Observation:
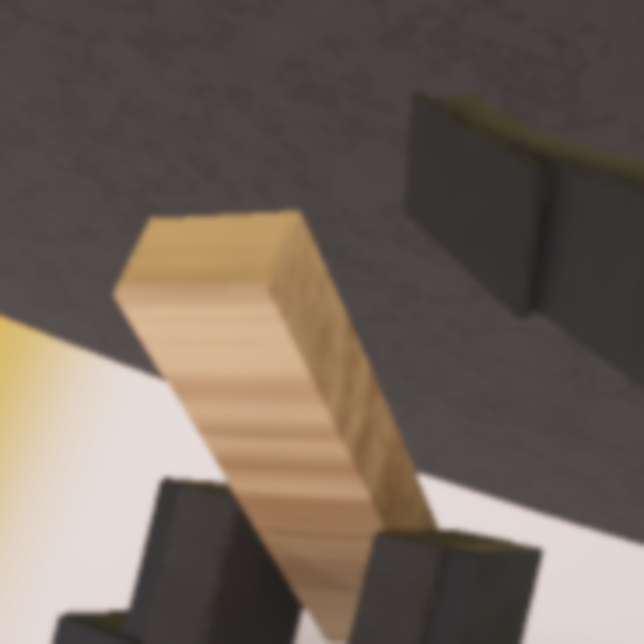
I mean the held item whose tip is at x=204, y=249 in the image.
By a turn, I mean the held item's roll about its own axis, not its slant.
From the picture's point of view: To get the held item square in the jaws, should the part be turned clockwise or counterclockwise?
clockwise
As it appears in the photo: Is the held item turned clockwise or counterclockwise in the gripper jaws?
counterclockwise
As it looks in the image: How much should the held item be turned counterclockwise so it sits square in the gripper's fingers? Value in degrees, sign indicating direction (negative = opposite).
-11
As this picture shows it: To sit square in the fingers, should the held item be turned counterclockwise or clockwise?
clockwise
